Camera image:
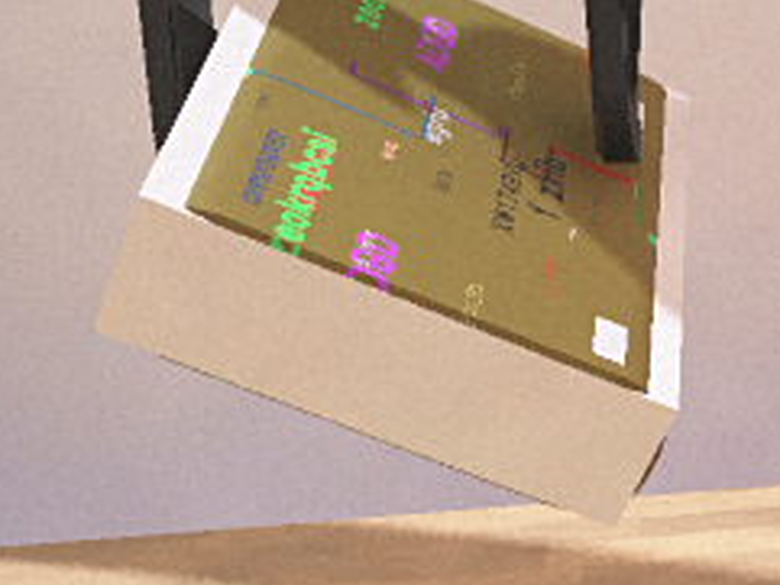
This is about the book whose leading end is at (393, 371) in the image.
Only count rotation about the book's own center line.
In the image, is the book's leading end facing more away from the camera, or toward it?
toward
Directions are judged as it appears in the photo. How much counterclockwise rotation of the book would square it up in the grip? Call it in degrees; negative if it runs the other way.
30
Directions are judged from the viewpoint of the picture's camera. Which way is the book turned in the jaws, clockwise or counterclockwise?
clockwise
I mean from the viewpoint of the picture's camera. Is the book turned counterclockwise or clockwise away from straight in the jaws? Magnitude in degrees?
30 degrees clockwise
